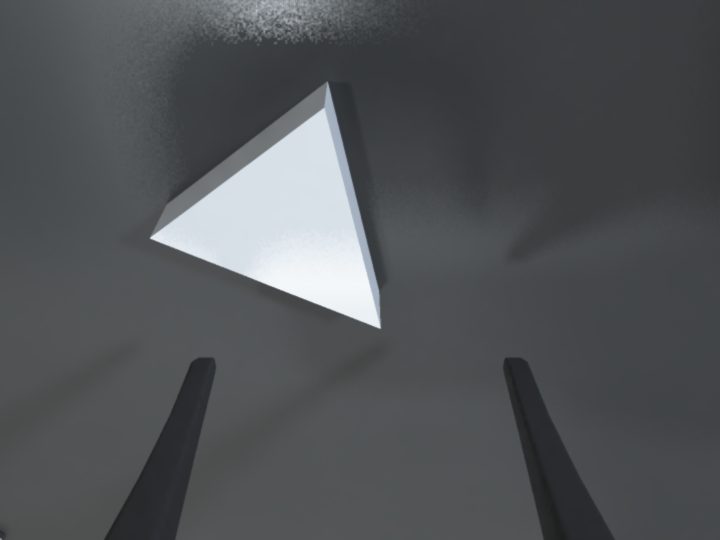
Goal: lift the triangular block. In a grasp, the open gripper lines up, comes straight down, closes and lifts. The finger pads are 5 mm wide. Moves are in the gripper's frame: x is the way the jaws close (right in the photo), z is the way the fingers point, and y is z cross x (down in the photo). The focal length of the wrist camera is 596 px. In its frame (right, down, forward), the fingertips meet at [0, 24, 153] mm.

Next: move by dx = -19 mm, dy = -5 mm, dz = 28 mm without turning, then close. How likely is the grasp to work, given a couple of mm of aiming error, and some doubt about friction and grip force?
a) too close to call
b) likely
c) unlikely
a
